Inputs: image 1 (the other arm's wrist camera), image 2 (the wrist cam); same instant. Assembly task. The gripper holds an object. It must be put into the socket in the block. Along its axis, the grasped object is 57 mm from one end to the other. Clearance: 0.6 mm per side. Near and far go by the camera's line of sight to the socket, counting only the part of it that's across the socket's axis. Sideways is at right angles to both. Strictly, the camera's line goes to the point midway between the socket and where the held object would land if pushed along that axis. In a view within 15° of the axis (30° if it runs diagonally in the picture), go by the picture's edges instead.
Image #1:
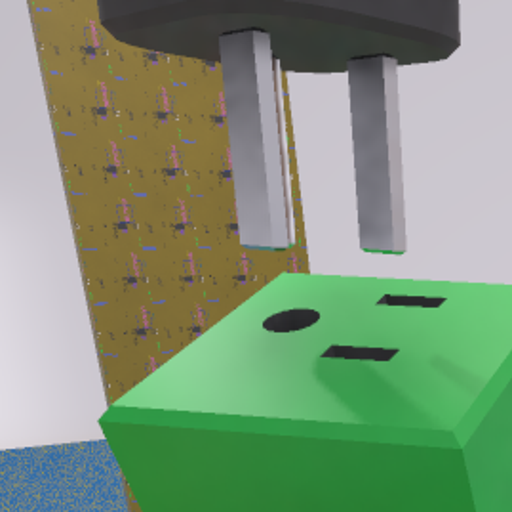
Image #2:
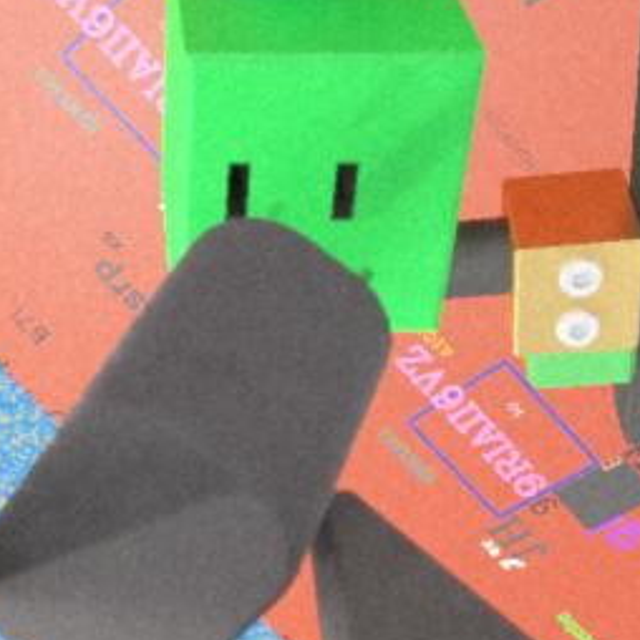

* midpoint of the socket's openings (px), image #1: (342, 323)
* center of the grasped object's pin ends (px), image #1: (300, 249)
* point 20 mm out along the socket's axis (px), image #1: (284, 124)
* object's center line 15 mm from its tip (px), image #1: (286, 88)
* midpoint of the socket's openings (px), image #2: (287, 230)
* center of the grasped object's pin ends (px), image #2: (286, 283)
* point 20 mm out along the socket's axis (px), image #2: (305, 318)
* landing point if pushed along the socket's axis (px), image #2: (280, 251)
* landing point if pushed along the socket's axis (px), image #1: (321, 319)
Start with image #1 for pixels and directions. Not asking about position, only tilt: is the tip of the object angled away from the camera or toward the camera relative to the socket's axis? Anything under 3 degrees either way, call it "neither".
toward
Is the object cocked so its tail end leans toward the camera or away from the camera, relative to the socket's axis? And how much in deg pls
18 degrees away
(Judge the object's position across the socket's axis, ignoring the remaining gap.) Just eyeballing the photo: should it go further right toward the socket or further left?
It should go further right.
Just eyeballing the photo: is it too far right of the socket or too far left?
It's too far left.
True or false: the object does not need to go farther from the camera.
True
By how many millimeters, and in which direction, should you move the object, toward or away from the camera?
2 mm toward the camera
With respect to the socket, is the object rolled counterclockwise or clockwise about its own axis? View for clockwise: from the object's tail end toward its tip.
clockwise
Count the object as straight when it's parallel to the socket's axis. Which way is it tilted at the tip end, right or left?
left
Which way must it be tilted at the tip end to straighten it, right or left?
right
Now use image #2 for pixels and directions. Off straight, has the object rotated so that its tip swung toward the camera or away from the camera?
Away from the camera
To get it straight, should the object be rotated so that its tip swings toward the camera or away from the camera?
Toward the camera
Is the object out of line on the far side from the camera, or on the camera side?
On the far side from the camera, 2 mm.
